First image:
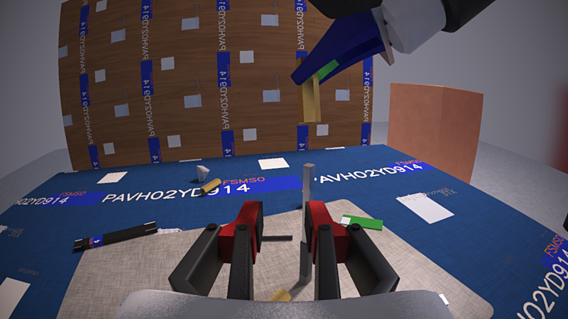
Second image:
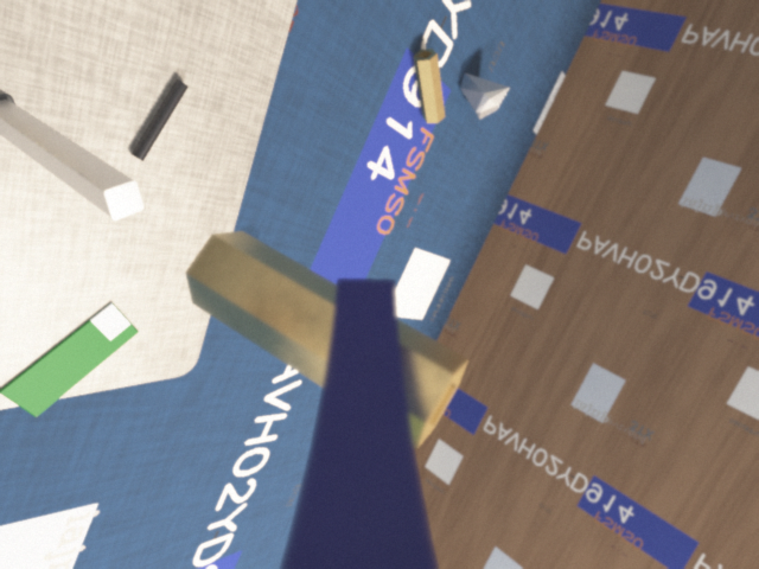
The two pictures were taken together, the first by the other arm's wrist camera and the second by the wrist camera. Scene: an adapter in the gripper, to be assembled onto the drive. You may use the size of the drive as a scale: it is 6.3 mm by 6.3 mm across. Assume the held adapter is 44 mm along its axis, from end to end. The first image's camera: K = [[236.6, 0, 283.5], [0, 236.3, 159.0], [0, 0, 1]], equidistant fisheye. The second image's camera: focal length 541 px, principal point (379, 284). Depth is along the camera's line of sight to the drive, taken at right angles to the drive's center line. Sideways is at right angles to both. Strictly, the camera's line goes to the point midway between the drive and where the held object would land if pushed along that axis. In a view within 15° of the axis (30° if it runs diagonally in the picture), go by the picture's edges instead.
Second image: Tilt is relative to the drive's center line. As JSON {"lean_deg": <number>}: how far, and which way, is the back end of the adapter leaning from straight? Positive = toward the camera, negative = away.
{"lean_deg": -13}
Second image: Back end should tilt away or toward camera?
toward
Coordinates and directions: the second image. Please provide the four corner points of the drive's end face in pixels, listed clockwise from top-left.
(104, 191), (135, 180), (144, 208), (113, 220)
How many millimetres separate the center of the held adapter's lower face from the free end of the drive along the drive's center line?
29.3 mm
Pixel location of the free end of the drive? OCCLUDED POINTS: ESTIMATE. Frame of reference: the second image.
(124, 200)
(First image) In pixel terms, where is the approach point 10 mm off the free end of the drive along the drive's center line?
(309, 151)
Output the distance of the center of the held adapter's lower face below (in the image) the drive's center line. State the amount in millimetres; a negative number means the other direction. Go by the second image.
+0.3
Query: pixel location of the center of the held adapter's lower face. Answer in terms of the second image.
(216, 265)
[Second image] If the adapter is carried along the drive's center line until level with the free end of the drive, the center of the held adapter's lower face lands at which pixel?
(129, 205)
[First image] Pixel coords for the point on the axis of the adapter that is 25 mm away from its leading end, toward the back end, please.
(308, 85)
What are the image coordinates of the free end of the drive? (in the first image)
(309, 164)
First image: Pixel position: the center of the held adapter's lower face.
(310, 122)
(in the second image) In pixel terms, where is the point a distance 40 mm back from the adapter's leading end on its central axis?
(420, 389)
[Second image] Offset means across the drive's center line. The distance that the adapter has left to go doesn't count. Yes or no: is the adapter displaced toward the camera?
No
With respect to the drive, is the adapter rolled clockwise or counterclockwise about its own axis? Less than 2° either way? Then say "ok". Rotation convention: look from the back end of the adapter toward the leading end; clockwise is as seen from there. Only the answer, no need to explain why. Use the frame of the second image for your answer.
Counterclockwise
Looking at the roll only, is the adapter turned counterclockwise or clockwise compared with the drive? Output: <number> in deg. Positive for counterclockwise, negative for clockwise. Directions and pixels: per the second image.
+34
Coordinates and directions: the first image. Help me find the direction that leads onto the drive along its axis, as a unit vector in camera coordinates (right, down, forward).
[0.02, 0.95, 0.31]
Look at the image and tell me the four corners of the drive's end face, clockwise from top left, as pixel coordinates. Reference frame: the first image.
(302, 165), (308, 162), (315, 164), (310, 167)
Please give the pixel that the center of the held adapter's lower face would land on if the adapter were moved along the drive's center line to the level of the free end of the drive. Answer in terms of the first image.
(309, 164)
